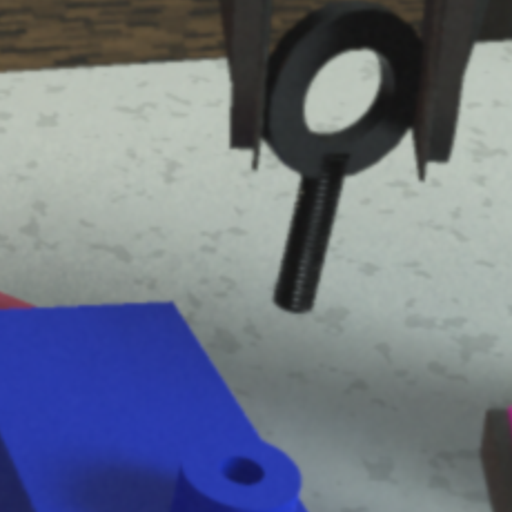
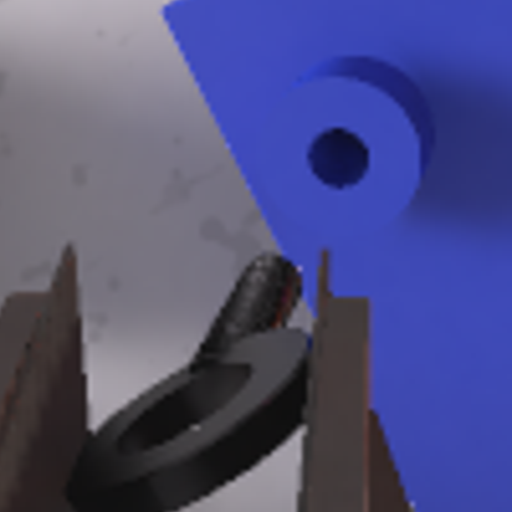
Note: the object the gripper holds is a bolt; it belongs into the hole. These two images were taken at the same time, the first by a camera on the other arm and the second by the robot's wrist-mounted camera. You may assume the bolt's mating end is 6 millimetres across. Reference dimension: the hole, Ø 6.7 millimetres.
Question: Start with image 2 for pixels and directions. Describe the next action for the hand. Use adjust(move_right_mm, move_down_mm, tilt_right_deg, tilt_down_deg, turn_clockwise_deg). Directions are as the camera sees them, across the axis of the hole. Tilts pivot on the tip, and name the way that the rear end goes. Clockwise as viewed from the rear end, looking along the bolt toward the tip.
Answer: adjust(1.7, -5.0, 0, -3, 0)
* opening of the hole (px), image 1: [241, 470]
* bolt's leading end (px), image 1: [292, 304]
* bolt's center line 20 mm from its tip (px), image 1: [323, 172]
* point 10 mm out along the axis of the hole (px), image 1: [255, 414]
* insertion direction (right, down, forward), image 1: [-0.17, 0.80, 0.58]
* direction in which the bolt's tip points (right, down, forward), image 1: [-0.17, 0.83, 0.54]
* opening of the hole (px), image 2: [338, 158]
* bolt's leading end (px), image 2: [273, 281]
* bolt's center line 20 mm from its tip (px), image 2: [226, 368]
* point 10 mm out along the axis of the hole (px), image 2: [321, 184]
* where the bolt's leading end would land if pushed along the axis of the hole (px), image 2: [323, 202]
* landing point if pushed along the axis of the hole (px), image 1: [255, 452]

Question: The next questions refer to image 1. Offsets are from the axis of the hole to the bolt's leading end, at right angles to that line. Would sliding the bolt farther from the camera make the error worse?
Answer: Yes

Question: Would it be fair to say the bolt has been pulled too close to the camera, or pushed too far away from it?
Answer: pushed
